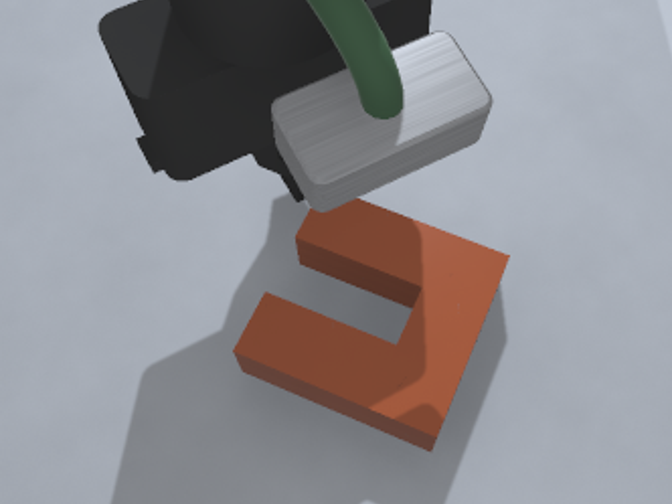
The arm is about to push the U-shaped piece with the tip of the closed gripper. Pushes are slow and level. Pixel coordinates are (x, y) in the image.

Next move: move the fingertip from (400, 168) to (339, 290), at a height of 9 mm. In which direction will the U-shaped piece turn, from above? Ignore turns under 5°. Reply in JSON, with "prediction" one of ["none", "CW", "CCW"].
{"prediction": "CCW"}
